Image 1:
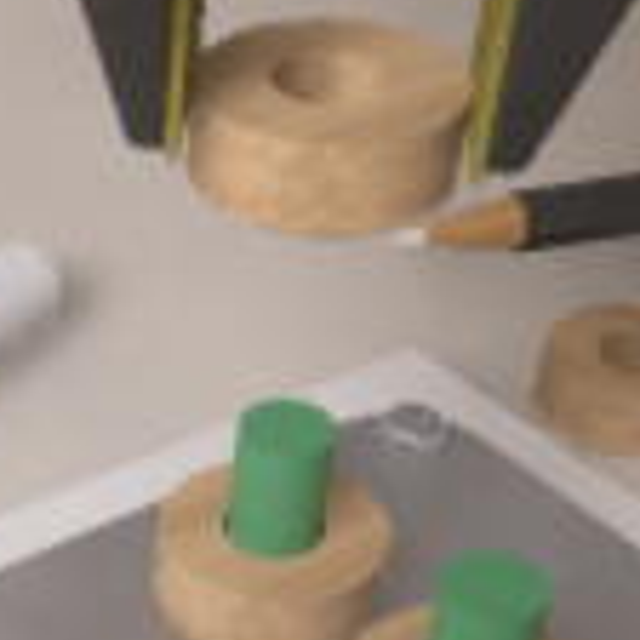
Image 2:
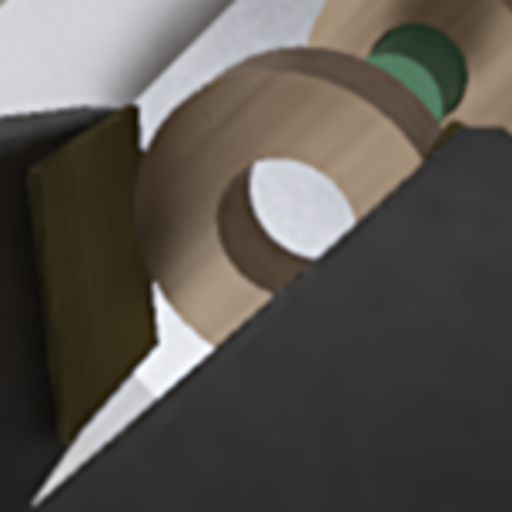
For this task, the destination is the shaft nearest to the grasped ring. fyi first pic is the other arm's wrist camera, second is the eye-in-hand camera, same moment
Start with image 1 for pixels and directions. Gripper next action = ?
It's lined up and straight, so guide it straight on.
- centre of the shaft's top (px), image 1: (287, 426)
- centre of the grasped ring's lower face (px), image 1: (320, 170)
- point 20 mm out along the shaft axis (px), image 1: (314, 220)
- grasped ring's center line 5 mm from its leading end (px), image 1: (328, 110)
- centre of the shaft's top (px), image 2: (391, 104)
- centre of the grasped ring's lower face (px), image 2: (316, 194)
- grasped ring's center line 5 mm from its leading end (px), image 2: (296, 217)
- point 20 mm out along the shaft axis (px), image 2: (331, 175)
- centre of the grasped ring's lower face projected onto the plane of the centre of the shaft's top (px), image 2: (390, 105)
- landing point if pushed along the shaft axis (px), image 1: (286, 426)

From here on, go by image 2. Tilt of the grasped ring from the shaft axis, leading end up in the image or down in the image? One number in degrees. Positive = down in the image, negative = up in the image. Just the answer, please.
0
